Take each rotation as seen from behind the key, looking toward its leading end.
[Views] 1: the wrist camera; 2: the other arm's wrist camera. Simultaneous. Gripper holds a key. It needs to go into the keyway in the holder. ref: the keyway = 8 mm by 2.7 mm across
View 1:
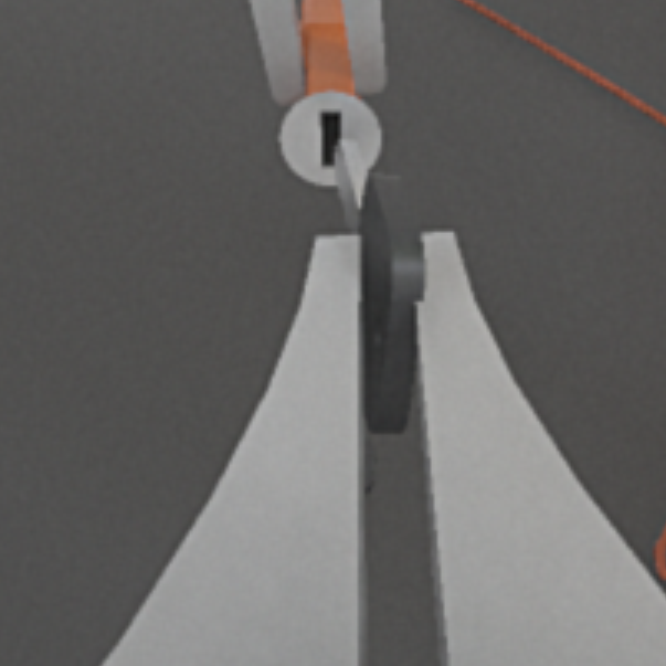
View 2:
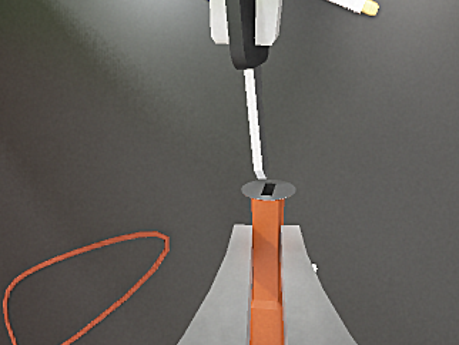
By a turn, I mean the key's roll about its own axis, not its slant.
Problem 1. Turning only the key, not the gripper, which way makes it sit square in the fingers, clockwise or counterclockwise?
Counterclockwise
